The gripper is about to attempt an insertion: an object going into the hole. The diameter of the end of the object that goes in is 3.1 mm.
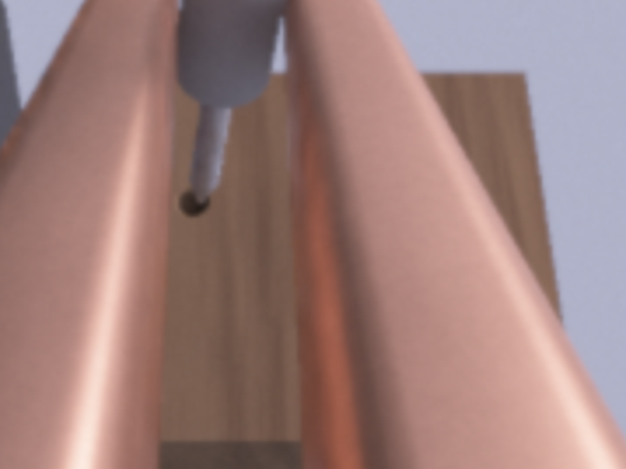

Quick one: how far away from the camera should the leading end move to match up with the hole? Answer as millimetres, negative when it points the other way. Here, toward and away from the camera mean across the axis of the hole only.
+6.2
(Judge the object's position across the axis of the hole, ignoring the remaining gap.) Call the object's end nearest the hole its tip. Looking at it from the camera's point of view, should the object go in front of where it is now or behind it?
behind
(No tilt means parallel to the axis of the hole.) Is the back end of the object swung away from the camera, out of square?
No
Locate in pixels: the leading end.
x=200, y=201
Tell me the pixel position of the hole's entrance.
x=192, y=202
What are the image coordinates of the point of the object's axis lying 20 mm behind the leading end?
x=216, y=99
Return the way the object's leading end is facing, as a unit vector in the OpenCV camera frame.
[-0.10, 0.65, 0.75]
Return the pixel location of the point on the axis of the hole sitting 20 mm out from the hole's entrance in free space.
x=189, y=100
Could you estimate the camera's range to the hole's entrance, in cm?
19.6 cm
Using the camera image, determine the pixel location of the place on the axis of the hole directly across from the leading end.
x=190, y=153
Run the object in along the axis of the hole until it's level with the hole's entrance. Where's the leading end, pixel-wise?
x=201, y=249
